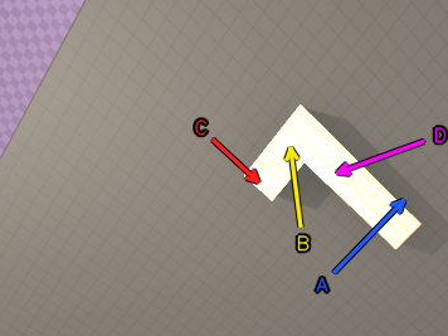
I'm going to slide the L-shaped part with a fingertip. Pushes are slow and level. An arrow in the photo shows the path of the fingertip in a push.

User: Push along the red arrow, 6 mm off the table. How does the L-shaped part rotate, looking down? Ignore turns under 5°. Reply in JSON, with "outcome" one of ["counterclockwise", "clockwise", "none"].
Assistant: {"outcome": "counterclockwise"}
